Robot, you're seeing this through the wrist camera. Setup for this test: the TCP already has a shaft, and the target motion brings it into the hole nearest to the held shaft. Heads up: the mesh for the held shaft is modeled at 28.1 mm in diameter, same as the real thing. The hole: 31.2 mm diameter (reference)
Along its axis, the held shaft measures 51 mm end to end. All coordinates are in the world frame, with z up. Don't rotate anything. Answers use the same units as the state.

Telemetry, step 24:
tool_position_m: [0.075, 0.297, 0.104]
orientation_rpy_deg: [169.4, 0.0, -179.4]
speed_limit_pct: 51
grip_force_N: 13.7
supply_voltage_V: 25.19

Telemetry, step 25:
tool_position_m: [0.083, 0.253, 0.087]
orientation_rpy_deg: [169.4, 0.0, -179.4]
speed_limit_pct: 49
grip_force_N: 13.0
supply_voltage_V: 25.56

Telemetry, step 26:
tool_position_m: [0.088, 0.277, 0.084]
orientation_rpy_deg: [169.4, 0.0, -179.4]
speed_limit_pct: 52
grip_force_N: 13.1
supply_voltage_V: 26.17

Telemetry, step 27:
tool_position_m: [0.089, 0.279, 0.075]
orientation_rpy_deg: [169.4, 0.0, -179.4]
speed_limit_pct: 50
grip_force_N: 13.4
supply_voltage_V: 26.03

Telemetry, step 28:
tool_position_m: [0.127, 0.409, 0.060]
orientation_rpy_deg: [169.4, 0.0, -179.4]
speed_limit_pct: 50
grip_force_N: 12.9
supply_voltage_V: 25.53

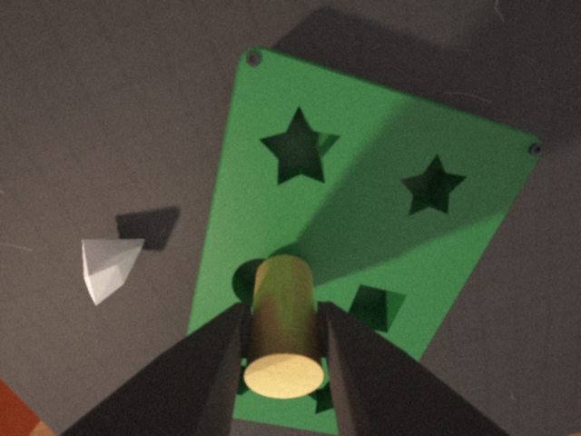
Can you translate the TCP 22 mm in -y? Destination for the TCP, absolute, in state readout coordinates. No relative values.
[0.127, 0.387, 0.060]

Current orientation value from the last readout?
[169.4, 0.0, -179.4]

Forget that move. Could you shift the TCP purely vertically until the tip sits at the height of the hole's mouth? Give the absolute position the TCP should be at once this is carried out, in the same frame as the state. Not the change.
[0.127, 0.409, 0.057]

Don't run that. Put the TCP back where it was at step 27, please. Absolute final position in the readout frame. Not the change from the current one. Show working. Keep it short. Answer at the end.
Now at [0.127, 0.409, 0.060]
Move by [-0.038, -0.130, 0.015]
x: 0.127 - 0.038 = 0.089
y: 0.409 - 0.130 = 0.279
z: 0.060 + 0.015 = 0.075
So: [0.089, 0.279, 0.075]
